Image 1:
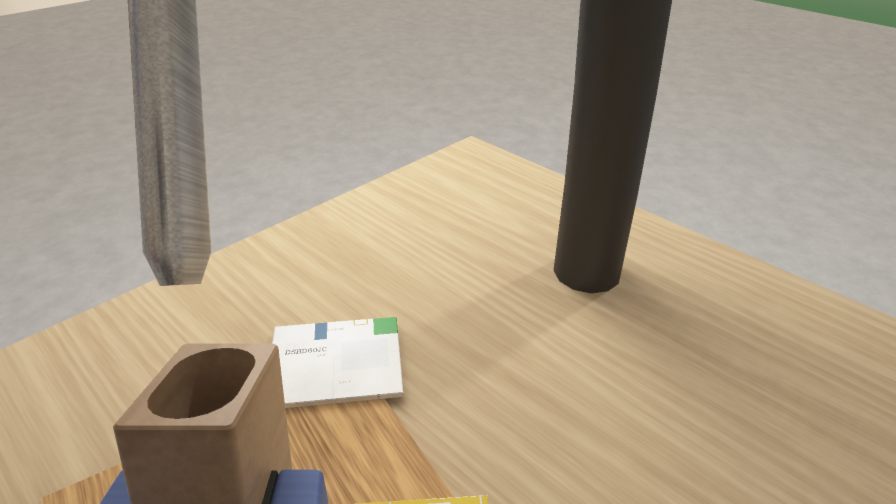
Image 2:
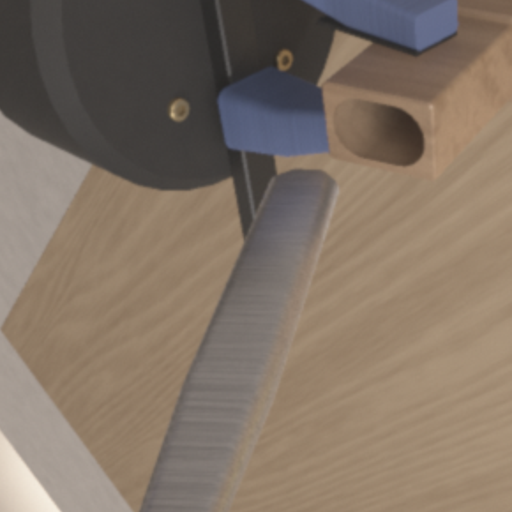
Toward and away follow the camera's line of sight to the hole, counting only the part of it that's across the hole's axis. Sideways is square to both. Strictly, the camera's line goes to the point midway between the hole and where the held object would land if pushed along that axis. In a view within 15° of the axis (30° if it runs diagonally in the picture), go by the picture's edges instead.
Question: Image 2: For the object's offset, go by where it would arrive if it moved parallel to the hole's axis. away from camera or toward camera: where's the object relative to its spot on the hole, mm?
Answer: away from camera, 4.1 mm
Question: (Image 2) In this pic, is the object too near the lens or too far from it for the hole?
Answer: Too far
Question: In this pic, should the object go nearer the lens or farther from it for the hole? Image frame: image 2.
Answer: Nearer
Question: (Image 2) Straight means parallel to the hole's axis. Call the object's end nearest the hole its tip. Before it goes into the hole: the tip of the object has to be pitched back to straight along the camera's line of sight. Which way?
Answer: Toward the lens
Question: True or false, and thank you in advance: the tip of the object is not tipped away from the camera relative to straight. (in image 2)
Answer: False
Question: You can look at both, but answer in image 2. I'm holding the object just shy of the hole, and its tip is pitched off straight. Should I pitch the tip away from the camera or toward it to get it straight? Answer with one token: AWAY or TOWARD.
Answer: TOWARD
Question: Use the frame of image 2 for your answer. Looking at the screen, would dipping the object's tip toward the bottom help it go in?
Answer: Yes
